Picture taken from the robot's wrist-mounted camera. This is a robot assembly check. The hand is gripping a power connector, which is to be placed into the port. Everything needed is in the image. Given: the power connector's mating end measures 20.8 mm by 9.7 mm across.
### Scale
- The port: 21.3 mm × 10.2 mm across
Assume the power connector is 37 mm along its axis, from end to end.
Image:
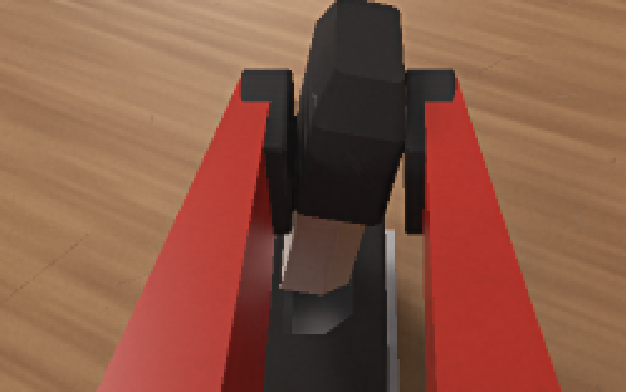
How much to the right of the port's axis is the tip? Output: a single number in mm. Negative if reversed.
-0.1
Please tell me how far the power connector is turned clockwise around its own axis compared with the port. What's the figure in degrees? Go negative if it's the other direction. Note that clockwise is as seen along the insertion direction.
1
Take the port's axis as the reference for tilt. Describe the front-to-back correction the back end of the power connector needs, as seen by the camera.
Leaning toward the camera
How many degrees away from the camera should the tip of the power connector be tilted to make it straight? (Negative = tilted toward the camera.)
11°
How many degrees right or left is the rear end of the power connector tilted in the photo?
14° right.
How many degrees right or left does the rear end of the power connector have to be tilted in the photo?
14° left.
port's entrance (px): [318, 272]
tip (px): [316, 245]
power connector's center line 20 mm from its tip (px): [343, 138]
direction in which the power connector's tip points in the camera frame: [-0.22, 0.79, 0.58]
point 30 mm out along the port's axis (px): [308, 142]
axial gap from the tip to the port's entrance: 5.7 mm
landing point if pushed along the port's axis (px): [318, 267]
